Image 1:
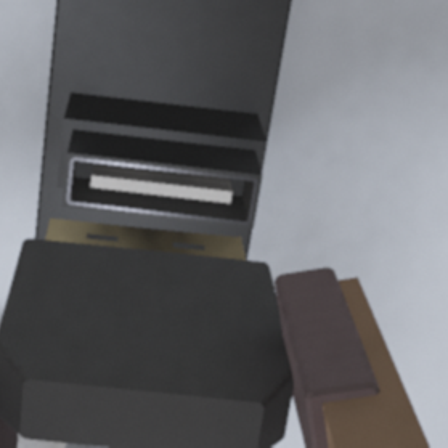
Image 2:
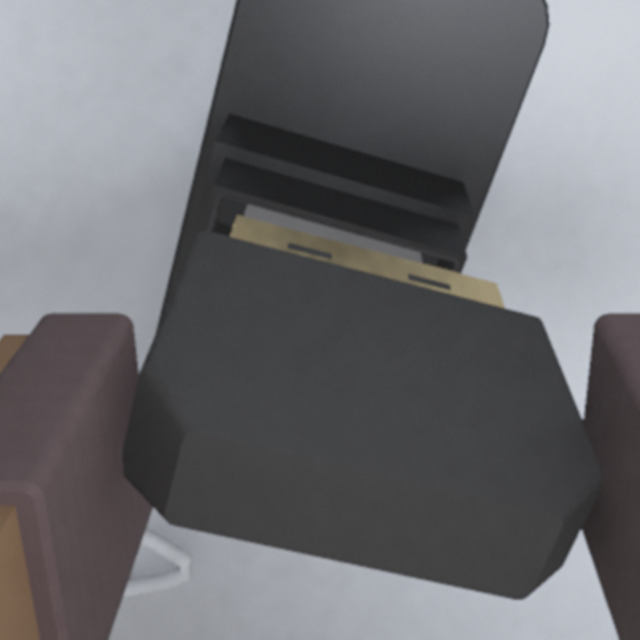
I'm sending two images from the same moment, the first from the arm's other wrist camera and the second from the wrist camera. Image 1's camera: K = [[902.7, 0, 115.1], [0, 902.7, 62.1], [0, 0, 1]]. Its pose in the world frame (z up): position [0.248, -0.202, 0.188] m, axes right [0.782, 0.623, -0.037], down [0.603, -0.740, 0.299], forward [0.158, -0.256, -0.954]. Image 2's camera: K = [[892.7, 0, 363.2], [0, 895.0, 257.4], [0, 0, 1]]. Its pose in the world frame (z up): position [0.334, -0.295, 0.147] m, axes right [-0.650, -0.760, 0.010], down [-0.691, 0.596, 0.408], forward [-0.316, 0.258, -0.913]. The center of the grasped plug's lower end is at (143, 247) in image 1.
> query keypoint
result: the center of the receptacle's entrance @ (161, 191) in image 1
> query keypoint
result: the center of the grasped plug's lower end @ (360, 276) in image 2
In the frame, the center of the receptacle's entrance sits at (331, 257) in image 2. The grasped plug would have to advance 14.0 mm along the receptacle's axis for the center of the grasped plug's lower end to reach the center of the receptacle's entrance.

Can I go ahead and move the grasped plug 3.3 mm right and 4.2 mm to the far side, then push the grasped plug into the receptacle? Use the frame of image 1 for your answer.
Not yet. That move goes the wrong way. Move the grasped plug 3.3 mm right and 4.2 mm to the near side. Then push it straight in.
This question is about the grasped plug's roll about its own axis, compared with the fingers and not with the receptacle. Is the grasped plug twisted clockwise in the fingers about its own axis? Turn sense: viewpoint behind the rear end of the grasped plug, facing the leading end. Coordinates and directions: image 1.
Yes
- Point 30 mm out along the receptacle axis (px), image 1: (163, 273)
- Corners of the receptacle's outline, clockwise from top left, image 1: (73, 160), (254, 181), (247, 221), (69, 201)
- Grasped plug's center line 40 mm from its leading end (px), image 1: (140, 393)
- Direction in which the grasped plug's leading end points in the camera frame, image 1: [0.04, -0.30, 0.95]
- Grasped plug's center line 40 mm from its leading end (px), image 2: (363, 476)
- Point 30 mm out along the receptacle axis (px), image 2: (325, 366)
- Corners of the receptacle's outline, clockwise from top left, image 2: (220, 196), (456, 262), (436, 314), (206, 251)
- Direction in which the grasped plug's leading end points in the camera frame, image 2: [-0.01, -0.41, 0.91]
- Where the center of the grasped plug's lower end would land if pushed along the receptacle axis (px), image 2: (359, 233)
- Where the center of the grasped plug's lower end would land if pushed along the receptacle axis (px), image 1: (143, 211)
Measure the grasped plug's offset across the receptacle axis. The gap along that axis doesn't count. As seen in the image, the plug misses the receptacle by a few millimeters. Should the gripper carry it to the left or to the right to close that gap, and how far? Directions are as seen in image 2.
To the left, 3.9 mm
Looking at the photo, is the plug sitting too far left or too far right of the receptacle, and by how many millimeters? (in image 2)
Too far right, 3.9 mm
